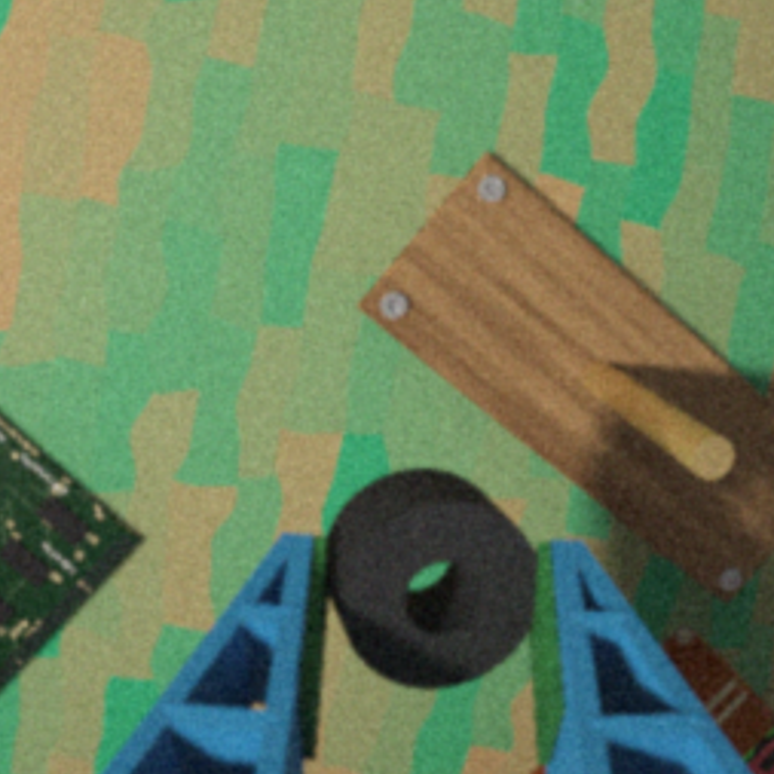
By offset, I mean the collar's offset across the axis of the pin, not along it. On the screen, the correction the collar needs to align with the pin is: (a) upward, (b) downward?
(a) upward
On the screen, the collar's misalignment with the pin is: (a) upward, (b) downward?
(b) downward
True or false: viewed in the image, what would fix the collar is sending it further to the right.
True
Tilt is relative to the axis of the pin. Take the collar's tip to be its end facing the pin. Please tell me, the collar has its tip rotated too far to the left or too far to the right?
Too far to the left.
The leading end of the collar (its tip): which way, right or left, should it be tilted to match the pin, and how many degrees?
Right, 7°
